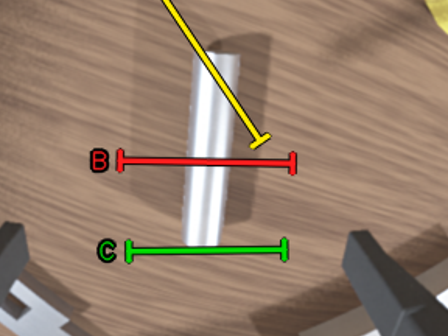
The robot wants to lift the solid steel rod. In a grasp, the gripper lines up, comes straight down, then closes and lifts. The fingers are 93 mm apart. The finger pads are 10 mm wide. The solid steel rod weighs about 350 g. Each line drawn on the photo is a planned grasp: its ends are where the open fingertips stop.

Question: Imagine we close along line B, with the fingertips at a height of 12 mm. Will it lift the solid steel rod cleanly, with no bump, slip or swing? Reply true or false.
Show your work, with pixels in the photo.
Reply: Open fingertips: (120, 160) and (292, 163)
Way in: clear.
The fingers overlap it by 11 mm from their tips.
Width at the pads: 22 mm
Once gripped, the pads press on it about 5° from head-on.
Weight: about 350 g
Center of mass: (208, 152), 6 mm horizontally from the middle of where it's gripped
The pads can hold that.
Answer: true
